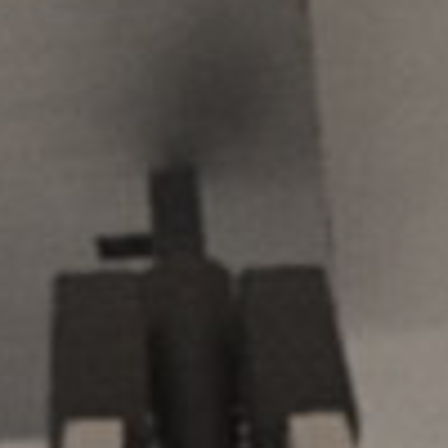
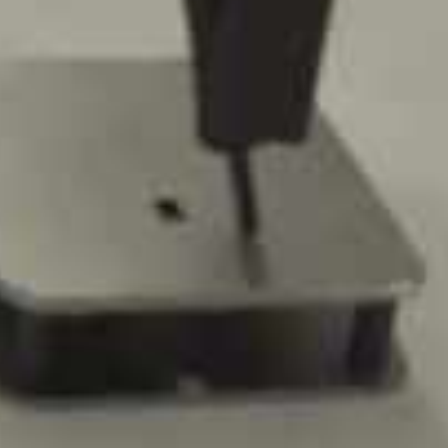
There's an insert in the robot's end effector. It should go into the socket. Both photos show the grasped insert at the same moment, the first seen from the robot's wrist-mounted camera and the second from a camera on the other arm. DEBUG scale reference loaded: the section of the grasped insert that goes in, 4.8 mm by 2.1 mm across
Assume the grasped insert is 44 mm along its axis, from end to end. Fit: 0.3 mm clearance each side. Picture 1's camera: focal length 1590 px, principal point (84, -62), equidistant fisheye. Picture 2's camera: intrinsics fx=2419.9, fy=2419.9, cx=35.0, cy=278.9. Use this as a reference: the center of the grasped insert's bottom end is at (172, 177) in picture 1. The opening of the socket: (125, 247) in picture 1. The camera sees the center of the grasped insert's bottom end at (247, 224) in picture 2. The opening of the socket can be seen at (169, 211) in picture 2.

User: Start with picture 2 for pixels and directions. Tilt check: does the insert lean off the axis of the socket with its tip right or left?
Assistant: right
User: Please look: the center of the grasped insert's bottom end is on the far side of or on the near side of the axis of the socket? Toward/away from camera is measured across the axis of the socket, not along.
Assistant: near side
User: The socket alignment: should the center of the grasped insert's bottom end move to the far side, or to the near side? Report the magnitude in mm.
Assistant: far side, 2.8 mm
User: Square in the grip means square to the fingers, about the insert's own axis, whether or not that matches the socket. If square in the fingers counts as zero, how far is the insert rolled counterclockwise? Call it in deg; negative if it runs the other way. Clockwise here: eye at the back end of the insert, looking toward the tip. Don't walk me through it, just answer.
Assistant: 6
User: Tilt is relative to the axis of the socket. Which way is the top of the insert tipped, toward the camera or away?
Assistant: toward
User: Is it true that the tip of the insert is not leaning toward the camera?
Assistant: Yes
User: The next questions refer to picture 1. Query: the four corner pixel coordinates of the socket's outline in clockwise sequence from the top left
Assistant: (96, 238), (151, 233), (155, 256), (100, 261)
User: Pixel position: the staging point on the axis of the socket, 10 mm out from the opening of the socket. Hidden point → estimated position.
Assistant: (118, 307)
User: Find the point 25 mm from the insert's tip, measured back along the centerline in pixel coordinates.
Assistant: (193, 392)
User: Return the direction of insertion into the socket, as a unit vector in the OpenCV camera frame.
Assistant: [0.09, -0.38, 0.92]
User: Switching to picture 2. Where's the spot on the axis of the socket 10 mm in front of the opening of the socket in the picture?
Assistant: (178, 137)
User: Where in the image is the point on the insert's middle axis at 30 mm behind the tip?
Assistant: (215, 11)
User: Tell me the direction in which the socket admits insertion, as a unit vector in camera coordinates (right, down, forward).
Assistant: [-0.08, 0.86, 0.50]
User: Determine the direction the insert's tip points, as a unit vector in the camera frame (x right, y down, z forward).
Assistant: [0.17, 0.78, 0.60]
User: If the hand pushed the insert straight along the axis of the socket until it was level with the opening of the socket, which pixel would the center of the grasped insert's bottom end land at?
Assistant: (246, 232)
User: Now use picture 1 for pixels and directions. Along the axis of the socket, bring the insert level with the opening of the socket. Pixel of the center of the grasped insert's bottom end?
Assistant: (173, 171)
